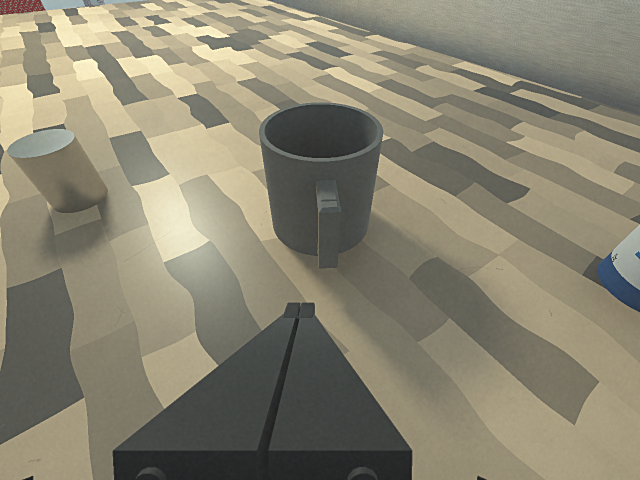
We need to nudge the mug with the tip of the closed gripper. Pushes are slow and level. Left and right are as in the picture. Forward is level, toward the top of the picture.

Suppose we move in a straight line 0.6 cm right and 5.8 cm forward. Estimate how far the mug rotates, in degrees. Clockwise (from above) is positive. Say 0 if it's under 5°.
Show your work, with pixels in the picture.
The push goes from (301, 313) to (313, 236).
In the picture, it goes mostly up.
The center of mass is at (321, 191). Projected to the push's height, it's at (321, 198).
The push's line passes through the center of mass.
Pushing up, through the center of mass, slides it with almost no turn.
Answer: 0
